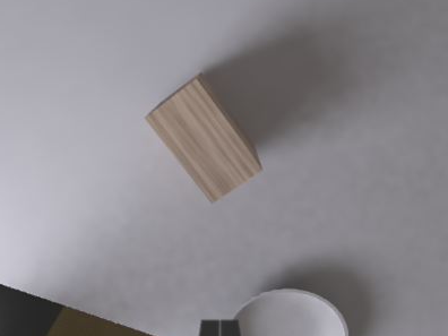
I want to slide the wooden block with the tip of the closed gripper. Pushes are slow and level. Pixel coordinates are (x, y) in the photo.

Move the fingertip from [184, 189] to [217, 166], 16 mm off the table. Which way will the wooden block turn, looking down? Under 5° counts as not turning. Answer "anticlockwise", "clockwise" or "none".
anticlockwise
